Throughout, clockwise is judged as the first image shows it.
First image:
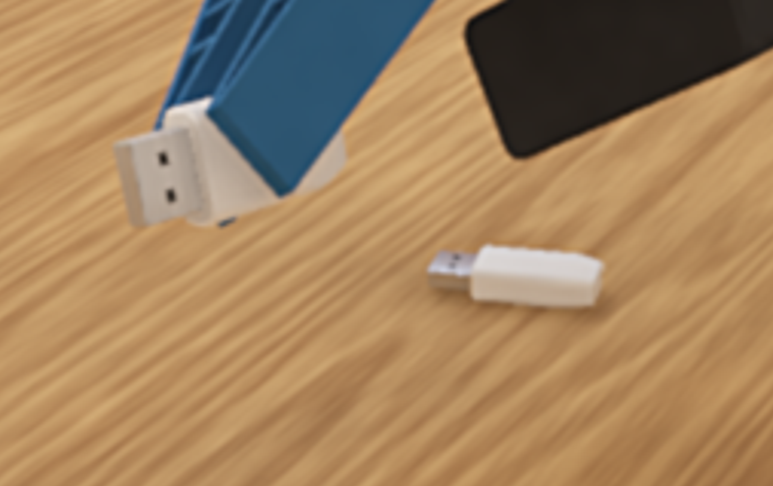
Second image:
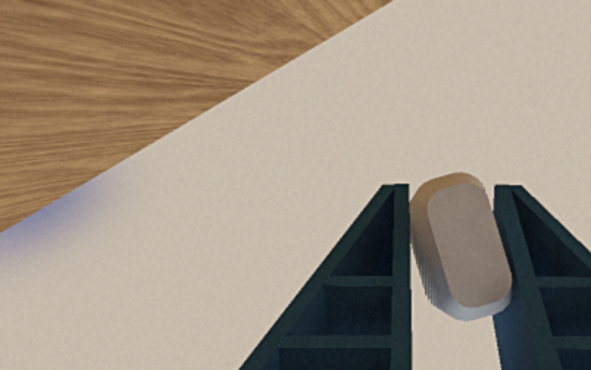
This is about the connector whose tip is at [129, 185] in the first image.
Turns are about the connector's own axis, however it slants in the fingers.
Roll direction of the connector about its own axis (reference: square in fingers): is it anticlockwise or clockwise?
clockwise
